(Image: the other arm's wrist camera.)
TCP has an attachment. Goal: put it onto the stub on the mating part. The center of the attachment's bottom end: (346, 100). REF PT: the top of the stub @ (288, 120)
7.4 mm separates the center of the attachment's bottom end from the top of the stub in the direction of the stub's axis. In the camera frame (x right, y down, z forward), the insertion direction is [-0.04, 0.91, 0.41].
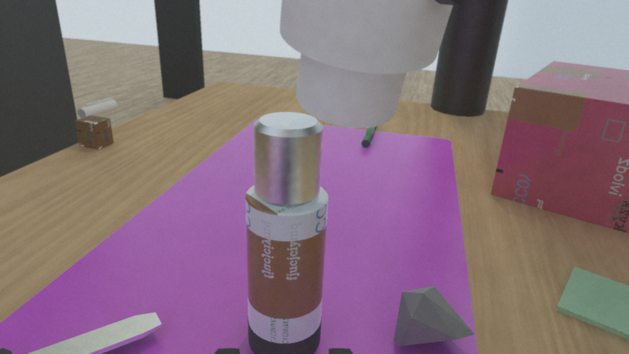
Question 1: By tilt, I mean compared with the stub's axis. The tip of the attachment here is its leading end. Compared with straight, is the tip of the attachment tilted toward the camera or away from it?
The tip is tilted 14° away from the camera.
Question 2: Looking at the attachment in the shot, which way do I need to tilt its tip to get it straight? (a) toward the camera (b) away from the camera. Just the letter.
a
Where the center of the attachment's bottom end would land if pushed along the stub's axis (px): (344, 122)
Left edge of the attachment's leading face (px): (296, 94)
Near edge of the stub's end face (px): (286, 129)
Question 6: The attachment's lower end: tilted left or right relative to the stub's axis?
Left
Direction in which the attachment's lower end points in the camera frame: [-0.13, 0.77, 0.62]
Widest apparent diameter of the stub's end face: 58 px
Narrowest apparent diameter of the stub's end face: 17 px
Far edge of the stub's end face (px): (290, 112)
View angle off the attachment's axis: 62°
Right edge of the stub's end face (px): (317, 121)
